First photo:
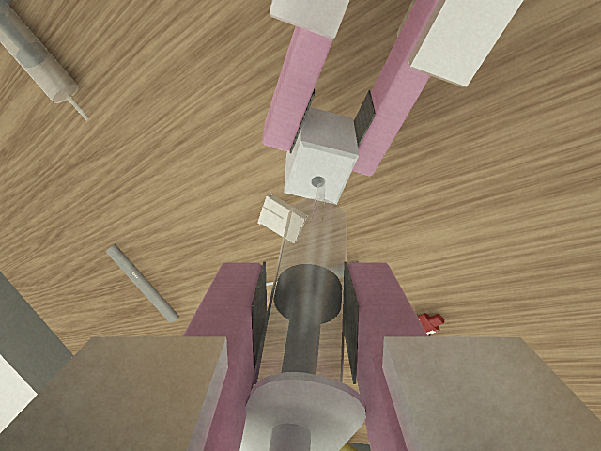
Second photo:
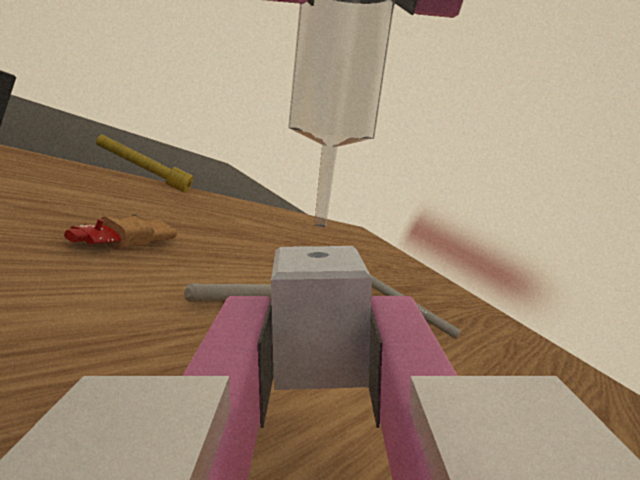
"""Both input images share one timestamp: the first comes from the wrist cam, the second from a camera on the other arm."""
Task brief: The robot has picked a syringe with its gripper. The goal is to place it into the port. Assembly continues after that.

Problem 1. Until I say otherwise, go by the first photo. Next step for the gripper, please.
Tilt the syringe's tail end 5° right and 5° to the far side, pivoting on its tip. Move the syringe 1.3 mm left and 4.6 mm to the far side. Then slide it straight in.
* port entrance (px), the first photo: (318, 181)
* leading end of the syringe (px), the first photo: (321, 186)
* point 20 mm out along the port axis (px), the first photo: (319, 214)
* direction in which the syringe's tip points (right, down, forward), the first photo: [0.11, -0.62, 0.78]
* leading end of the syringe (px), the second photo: (320, 226)
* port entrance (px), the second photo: (317, 254)
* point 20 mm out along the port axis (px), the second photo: (317, 180)
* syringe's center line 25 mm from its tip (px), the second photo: (332, 124)
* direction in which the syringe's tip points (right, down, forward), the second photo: [-0.12, 0.95, 0.28]
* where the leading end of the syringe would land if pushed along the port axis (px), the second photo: (320, 259)
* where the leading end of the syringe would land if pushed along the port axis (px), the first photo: (321, 172)
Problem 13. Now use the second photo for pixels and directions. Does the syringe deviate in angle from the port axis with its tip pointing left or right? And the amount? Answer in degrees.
7° left
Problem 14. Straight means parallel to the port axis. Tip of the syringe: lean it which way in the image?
Right
